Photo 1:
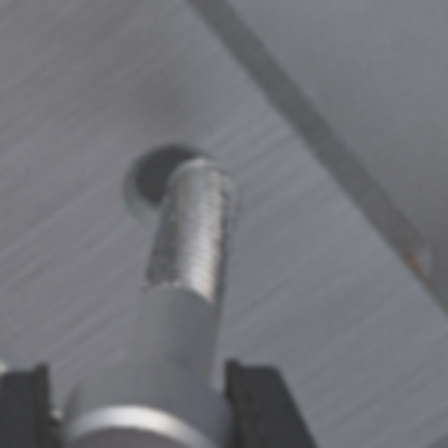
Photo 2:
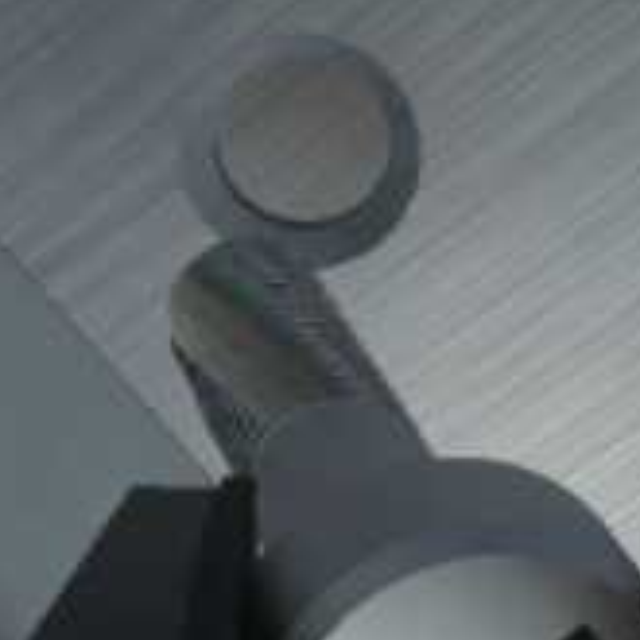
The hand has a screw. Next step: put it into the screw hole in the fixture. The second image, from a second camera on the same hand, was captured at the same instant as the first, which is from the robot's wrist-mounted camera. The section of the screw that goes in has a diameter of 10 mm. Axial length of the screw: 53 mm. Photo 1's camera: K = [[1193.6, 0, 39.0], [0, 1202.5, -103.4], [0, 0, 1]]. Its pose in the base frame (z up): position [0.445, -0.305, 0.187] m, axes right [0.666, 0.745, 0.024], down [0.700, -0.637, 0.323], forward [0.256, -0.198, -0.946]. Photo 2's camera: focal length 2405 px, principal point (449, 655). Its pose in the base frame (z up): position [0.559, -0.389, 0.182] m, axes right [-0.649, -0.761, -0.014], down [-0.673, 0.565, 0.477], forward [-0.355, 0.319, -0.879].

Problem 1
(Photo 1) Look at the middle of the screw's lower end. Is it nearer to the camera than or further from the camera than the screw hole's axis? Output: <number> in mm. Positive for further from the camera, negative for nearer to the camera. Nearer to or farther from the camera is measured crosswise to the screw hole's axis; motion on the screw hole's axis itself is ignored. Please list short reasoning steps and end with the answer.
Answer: Photo 1: tip at (204, 190), screw hole at (174, 188)
Photo 2: tip at (245, 314), screw hole at (299, 154)
Let g be the gap along the axis, d the offset away from photo 1's camera, and s the offset to the right in photo 1
s ≈ 4.1 mm
In photo 1 it looks 1.0 mm out along the axis: 0.55 g + 0.84 d - 0.02 s = 1.0
In photo 2 it looks 9.9 mm out along the axis: 0.3 g - 0.84 d + 0.45 s = 9.9
Solving: g = 10.7 mm, d = -5.8 mm
Answer: -5.8
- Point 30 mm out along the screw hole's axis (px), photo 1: (205, 324)
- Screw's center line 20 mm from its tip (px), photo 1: (185, 281)
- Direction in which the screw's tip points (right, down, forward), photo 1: [0.24, -0.33, 0.91]
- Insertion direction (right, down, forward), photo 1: [-0.02, -0.32, 0.95]
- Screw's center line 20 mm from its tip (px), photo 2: (314, 439)
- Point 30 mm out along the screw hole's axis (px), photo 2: (259, 325)
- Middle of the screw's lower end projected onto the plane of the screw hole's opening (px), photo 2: (260, 254)
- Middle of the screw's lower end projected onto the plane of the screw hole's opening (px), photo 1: (193, 148)
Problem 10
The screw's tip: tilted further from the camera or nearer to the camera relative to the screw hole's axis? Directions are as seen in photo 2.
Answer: Further
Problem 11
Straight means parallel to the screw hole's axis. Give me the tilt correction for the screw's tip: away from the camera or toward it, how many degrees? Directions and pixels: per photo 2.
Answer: Toward the camera, 5°
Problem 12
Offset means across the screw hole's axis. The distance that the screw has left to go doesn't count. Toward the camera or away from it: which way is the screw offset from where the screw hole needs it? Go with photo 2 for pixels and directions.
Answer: Away
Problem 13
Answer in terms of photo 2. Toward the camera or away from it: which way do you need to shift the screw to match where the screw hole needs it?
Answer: Toward
